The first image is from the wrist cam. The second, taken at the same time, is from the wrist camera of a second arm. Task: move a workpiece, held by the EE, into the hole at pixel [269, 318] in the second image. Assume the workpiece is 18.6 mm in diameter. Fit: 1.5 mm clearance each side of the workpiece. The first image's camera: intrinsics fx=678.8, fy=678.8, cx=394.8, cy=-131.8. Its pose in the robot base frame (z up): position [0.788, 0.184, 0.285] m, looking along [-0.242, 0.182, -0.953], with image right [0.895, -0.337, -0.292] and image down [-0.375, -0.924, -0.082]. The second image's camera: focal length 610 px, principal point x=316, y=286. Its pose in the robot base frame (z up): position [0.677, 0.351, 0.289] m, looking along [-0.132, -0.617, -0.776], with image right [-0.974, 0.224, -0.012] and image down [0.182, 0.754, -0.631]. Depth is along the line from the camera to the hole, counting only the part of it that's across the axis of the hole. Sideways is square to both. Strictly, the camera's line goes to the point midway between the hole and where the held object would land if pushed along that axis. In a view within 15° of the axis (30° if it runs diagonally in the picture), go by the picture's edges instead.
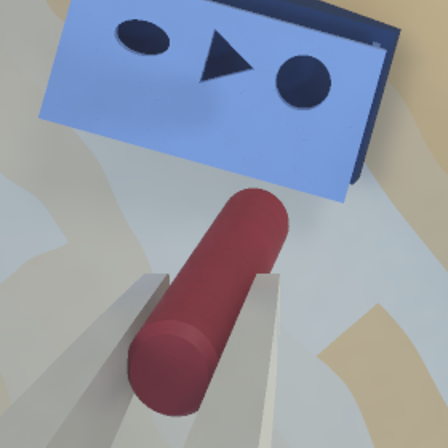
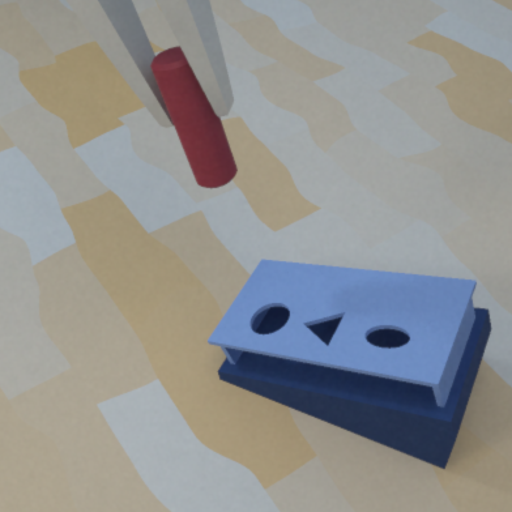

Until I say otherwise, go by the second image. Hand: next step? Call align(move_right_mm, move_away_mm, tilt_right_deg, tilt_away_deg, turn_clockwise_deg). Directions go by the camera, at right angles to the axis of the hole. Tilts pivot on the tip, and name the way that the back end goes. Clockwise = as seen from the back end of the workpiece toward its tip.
align(-7.5, -9.3, -5, 2, 0)
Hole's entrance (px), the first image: x=303, y=82
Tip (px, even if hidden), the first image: x=256, y=219
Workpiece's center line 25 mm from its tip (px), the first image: x=224, y=276
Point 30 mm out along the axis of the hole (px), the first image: x=291, y=110
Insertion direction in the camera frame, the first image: [0.00, 0.00, 1.00]
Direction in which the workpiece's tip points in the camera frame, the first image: [0.10, -0.01, 1.00]
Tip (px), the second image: x=217, y=177
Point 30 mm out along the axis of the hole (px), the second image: x=248, y=276
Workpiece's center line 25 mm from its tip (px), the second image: x=199, y=126
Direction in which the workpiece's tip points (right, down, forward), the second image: [0.20, 0.71, 0.68]
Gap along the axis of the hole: 78.7 mm
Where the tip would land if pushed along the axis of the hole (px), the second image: x=277, y=301
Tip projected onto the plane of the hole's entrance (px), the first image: x=298, y=113
